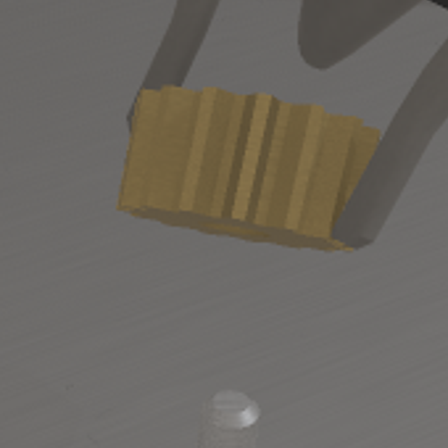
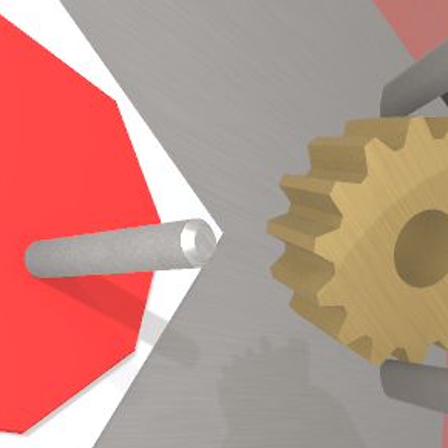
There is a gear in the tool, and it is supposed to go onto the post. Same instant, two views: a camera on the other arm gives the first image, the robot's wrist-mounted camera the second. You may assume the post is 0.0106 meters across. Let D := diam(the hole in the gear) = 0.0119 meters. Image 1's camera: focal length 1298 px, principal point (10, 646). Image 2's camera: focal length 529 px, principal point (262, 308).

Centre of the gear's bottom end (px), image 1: (233, 229)
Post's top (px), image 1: (231, 401)
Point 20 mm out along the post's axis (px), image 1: (243, 303)
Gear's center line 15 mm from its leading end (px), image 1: (255, 129)
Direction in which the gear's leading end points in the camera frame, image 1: [-0.18, 0.95, 0.25]
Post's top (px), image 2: (205, 242)
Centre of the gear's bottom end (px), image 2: (365, 231)
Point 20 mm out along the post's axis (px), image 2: (283, 234)
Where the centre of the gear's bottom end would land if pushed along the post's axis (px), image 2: (218, 245)
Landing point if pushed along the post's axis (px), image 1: (213, 410)

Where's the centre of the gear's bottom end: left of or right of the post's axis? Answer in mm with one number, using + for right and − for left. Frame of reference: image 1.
-2.9

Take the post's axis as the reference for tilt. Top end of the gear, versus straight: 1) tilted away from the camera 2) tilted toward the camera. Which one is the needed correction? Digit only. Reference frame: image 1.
2

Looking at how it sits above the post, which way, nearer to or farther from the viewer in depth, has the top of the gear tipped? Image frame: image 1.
Away from the viewer

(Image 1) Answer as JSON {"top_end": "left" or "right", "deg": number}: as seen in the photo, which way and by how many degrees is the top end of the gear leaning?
{"top_end": "right", "deg": 6}

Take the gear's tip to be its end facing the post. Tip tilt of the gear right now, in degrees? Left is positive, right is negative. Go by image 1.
+6°

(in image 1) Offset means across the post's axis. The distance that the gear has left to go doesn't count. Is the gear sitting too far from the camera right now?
No
